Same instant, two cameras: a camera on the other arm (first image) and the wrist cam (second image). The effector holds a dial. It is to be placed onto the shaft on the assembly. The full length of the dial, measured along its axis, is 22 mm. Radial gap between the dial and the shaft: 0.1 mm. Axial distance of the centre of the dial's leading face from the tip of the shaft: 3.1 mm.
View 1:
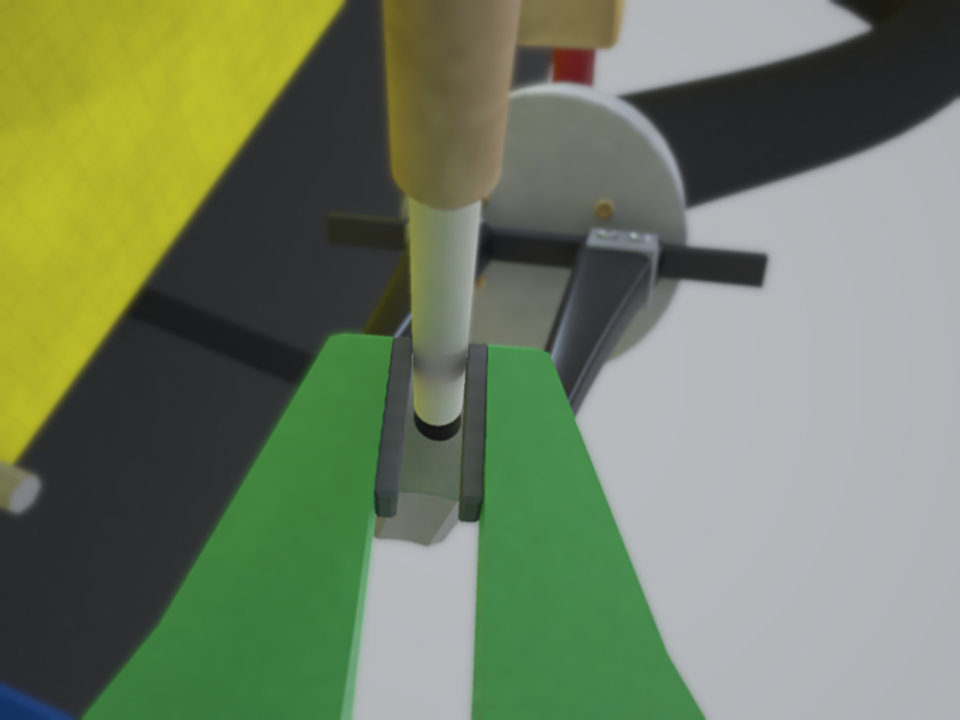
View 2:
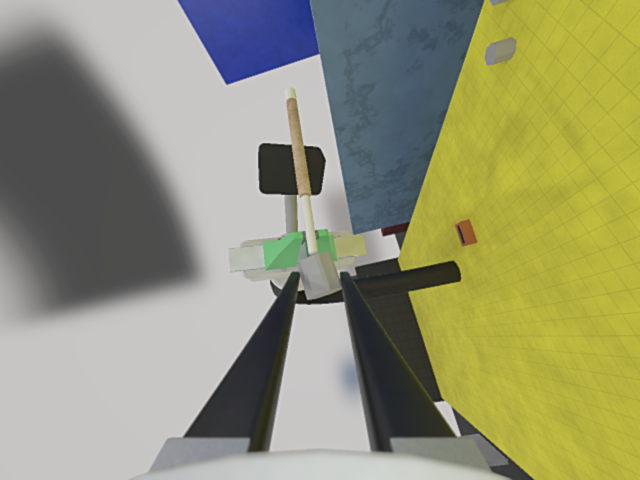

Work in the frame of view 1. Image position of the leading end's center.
[437, 418]

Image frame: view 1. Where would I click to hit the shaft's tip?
[438, 407]

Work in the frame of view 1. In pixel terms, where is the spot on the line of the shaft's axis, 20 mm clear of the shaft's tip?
[435, 469]

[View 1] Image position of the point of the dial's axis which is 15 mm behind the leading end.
[418, 460]

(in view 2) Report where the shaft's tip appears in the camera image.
[313, 254]

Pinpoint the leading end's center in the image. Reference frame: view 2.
[314, 259]

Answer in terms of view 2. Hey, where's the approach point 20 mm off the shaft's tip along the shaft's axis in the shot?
[318, 286]

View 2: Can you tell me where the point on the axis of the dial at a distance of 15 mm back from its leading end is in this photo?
[322, 282]

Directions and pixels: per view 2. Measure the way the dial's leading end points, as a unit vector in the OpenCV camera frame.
[-0.31, -0.90, 0.31]

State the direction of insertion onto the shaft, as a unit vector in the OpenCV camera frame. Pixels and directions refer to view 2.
[-0.15, -0.93, 0.33]

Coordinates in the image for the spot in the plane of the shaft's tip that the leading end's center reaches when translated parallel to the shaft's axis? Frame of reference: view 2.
[313, 254]

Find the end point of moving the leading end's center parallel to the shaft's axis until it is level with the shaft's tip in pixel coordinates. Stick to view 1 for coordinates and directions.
[438, 407]

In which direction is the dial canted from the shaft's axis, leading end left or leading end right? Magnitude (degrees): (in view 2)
left, 10 degrees

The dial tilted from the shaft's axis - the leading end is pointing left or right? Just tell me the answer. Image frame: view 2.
left
